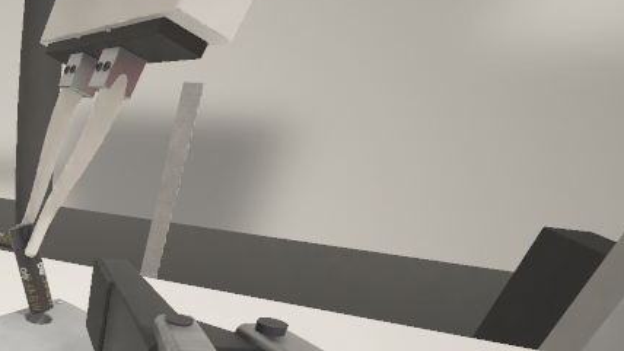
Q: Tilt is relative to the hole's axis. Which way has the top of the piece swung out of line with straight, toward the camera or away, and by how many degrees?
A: Away from the camera, 8°
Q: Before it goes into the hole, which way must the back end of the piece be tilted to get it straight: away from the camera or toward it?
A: The back end must be tilted 8° toward the camera.
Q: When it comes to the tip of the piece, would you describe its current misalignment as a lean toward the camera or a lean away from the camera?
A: Toward
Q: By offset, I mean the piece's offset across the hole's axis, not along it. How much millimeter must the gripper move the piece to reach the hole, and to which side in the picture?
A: 1.4 mm to the left
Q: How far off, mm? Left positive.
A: -1.4 mm
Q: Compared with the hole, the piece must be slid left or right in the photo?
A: Left
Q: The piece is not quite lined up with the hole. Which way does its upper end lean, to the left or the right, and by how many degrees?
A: To the left, 20°
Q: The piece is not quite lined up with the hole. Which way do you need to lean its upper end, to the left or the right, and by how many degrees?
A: To the right, 20°
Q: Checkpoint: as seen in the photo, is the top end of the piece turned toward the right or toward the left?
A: left
